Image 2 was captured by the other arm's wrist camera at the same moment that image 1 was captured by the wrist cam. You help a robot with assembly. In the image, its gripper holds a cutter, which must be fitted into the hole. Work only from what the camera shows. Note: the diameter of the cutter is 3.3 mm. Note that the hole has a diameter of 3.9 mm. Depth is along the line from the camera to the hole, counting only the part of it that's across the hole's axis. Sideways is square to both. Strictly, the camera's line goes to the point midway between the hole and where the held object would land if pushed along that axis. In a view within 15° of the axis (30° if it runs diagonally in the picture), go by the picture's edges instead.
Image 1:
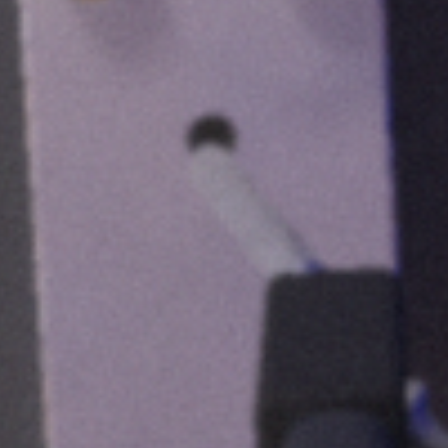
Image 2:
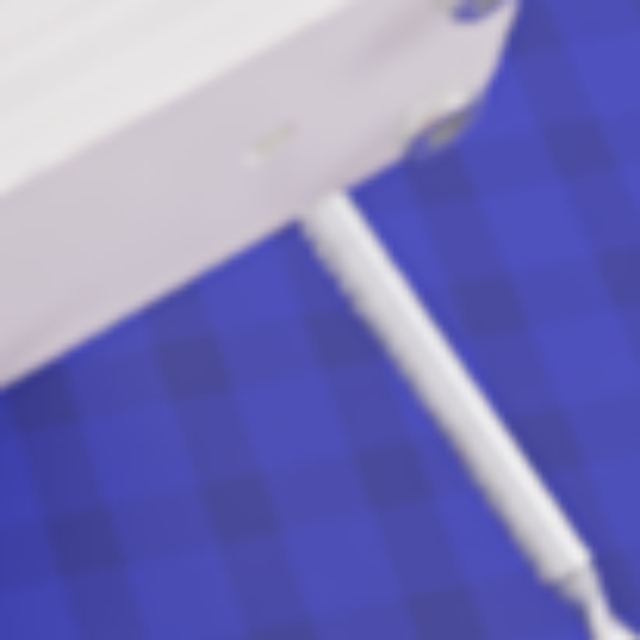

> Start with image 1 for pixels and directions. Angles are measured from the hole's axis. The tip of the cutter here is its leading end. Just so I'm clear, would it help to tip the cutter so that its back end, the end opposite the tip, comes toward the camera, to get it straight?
No

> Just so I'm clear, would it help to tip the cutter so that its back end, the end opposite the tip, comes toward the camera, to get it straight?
No

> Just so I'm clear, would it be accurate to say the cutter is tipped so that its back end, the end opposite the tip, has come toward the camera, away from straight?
Yes

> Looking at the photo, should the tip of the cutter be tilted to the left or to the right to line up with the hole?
To the right.

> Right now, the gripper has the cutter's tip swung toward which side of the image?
Left
